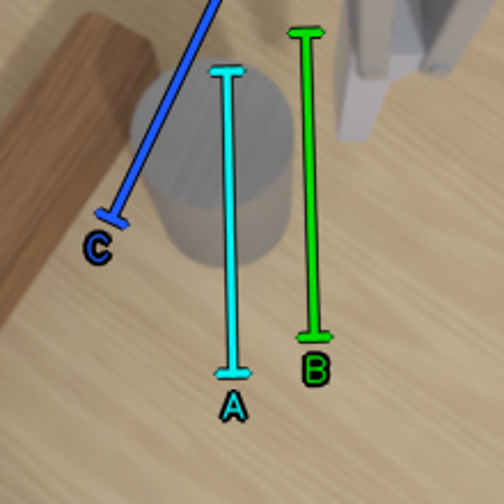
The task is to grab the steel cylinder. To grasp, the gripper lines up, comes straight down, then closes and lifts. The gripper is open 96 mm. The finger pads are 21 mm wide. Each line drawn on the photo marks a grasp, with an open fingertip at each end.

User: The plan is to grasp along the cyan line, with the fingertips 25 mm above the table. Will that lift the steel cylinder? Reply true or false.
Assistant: true
